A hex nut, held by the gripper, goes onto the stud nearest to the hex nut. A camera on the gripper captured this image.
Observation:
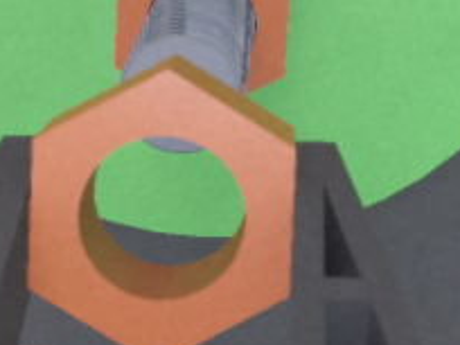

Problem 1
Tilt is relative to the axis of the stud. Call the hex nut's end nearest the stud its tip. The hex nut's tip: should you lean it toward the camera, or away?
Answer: toward

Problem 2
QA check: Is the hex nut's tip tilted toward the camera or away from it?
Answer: The tip is tilted 8° away from the camera.

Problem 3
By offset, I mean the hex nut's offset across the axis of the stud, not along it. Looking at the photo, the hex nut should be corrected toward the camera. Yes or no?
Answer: Yes

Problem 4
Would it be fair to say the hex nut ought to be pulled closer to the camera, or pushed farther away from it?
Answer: pulled

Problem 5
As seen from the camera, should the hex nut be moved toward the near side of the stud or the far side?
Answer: near

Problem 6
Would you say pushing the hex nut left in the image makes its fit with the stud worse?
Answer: No
